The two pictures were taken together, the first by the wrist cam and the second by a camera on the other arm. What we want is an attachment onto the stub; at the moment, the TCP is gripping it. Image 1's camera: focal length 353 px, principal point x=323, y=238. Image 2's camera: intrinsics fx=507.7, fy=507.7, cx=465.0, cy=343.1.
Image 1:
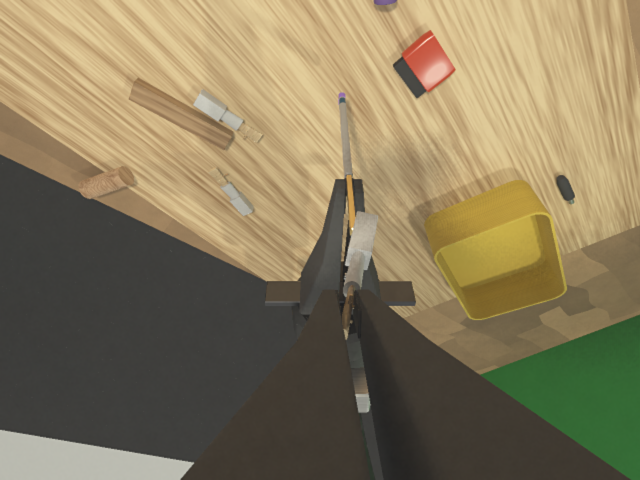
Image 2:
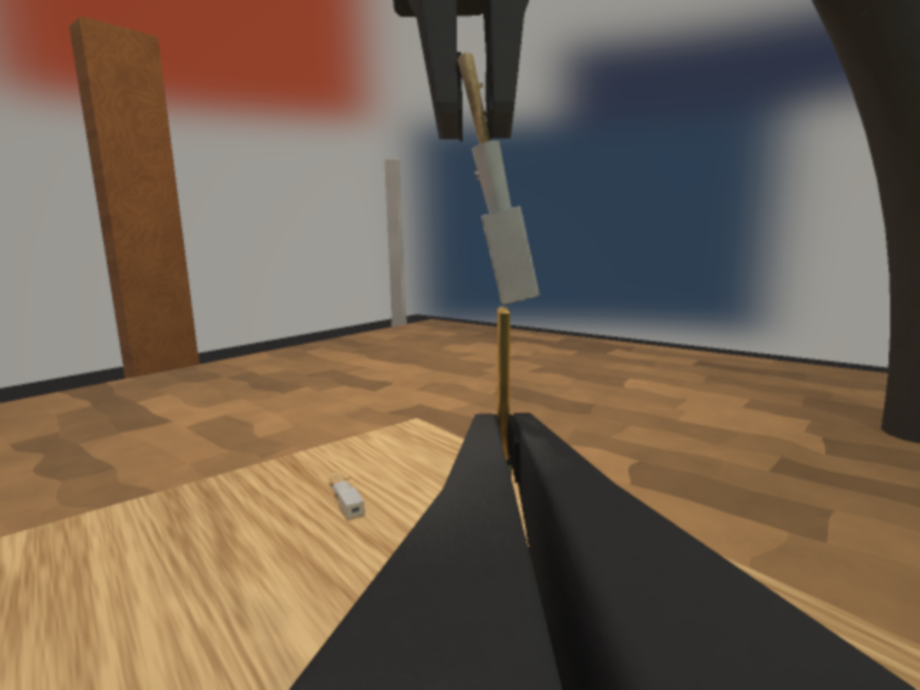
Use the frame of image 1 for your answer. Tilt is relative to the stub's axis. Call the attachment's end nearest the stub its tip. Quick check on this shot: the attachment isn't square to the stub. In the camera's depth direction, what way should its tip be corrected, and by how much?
Toward the camera, 4°
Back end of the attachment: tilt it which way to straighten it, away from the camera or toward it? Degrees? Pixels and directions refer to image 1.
Away from the camera, 4°
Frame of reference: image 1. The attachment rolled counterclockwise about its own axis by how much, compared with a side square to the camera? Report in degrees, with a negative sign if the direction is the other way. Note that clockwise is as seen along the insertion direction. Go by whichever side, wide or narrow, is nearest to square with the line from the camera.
-1
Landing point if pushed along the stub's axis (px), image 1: x=365, y=220
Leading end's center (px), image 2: x=519, y=296
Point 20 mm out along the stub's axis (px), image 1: x=355, y=264
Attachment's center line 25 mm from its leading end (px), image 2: x=499, y=206
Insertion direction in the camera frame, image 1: [-0.01, -0.76, 0.65]
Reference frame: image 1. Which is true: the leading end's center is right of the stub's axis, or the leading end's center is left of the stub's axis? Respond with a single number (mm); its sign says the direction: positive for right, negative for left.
6.7
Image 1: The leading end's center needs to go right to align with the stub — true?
No
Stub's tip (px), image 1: x=353, y=233
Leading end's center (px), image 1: x=365, y=222
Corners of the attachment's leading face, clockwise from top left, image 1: x=357, y=210, x=378, y=215, x=373, y=233, x=353, y=229
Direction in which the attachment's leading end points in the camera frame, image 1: [0.22, -0.72, 0.66]
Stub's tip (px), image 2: x=503, y=308
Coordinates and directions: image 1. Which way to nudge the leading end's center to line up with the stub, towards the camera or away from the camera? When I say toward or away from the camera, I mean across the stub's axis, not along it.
Away
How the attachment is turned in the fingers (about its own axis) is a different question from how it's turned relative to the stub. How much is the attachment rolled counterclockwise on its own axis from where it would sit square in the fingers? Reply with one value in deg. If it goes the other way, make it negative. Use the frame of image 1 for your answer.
-4
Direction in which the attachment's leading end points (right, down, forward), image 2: [0.24, 0.94, 0.24]
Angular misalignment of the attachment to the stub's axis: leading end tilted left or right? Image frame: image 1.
Right
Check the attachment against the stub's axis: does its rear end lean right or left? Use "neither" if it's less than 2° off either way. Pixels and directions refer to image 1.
Left
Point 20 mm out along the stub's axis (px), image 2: x=504, y=230
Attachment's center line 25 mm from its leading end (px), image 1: x=357, y=261
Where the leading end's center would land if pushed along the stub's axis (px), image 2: x=519, y=301
